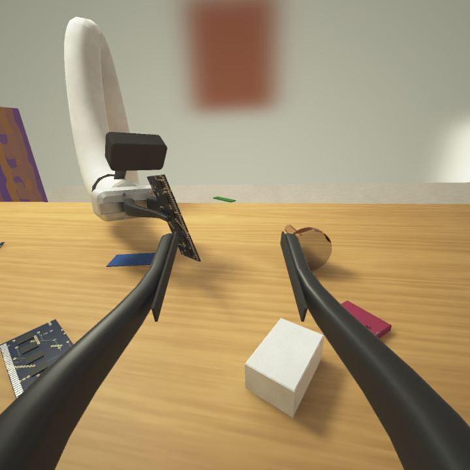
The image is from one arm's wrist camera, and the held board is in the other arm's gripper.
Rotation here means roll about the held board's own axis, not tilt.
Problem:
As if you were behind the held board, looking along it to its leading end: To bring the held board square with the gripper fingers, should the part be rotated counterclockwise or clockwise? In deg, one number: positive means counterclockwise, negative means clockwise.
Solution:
18.5
